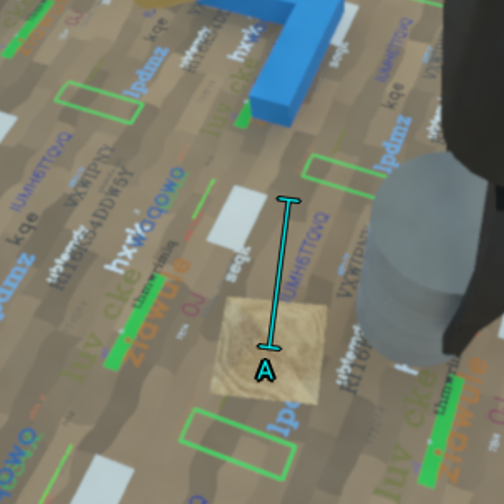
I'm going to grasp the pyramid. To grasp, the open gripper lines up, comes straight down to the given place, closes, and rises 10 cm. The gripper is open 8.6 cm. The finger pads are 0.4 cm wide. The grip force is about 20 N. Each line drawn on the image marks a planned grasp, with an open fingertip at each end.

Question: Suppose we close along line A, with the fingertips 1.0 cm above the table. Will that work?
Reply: No.
